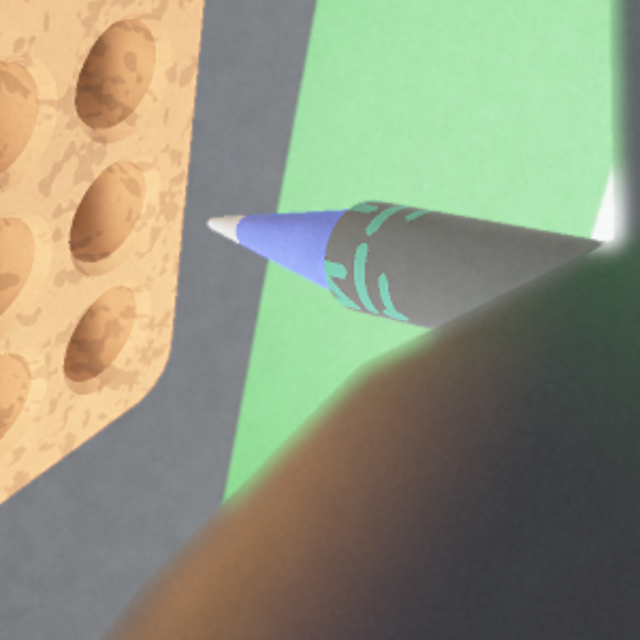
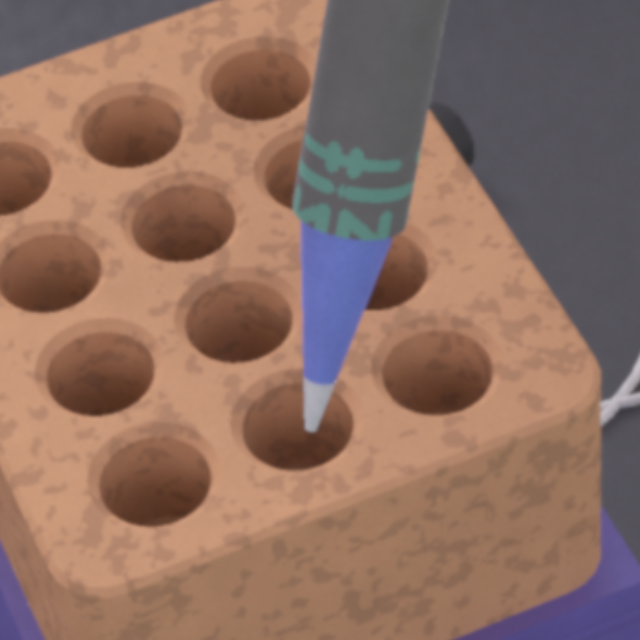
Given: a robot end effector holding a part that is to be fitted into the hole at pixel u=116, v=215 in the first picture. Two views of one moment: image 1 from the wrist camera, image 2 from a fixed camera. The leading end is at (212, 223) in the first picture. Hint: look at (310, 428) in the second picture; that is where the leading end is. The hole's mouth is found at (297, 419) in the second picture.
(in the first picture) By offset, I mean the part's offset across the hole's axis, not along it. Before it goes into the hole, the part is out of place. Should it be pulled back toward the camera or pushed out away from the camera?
Pulled back

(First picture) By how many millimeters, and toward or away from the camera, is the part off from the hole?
8.5 mm away from the camera.

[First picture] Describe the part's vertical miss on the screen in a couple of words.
Too far up

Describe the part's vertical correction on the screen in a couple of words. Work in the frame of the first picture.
Move it down

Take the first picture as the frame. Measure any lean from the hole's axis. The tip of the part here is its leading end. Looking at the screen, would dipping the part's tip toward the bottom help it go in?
No

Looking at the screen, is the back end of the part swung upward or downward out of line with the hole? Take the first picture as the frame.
upward

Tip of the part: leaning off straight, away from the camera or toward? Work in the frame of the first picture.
Away

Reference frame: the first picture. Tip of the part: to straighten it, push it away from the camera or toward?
Toward
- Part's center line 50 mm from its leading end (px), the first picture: (451, 273)
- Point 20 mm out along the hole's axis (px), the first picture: (232, 267)
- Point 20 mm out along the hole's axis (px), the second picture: (286, 332)
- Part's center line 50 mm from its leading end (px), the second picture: (368, 109)
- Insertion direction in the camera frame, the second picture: [0.10, 0.67, 0.74]
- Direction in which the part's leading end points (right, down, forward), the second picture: [-0.14, 0.89, 0.43]
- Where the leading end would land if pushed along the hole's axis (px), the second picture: (315, 469)
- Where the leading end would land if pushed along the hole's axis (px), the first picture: (159, 199)

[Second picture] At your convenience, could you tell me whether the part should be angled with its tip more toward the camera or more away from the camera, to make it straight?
Away

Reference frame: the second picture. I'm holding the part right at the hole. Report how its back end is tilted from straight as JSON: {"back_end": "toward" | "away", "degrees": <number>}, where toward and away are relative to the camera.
{"back_end": "away", "degrees": 22}

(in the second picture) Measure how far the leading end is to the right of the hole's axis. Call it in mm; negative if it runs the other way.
1.8

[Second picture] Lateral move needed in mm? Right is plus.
-1.8 mm
